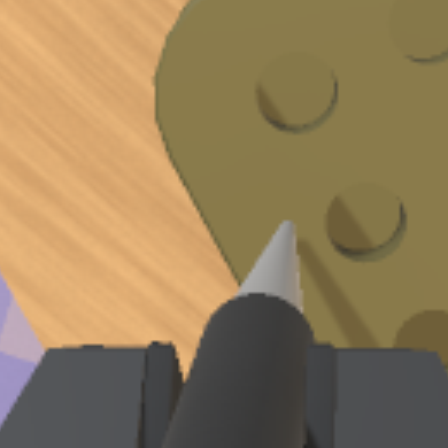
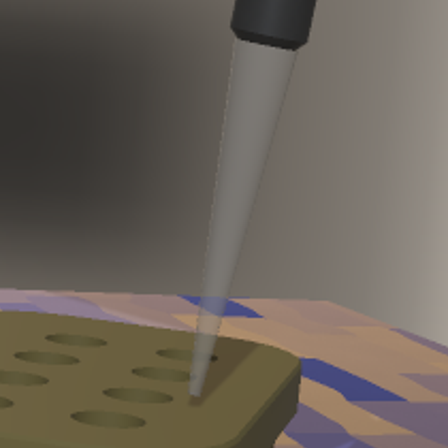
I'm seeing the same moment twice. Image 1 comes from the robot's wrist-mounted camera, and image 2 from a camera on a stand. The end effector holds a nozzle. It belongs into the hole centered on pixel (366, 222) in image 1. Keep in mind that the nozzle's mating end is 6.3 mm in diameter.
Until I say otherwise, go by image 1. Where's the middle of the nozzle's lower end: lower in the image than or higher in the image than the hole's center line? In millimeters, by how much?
0 mm

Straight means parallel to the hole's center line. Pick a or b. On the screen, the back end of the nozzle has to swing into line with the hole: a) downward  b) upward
b

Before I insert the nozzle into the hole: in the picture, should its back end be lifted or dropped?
Lifted
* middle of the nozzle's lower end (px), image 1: [287, 227]
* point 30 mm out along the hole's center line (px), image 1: [397, 296]
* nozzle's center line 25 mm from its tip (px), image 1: [269, 303]
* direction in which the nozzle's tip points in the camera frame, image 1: [0.00, -0.15, 0.99]
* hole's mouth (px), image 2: [138, 395]
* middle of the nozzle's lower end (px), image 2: [194, 394]
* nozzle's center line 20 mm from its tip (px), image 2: [234, 198]
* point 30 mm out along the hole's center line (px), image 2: [168, 101]
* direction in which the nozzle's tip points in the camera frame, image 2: [-0.20, 0.97, 0.13]
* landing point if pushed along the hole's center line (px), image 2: [192, 409]
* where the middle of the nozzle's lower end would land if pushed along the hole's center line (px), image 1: [286, 224]
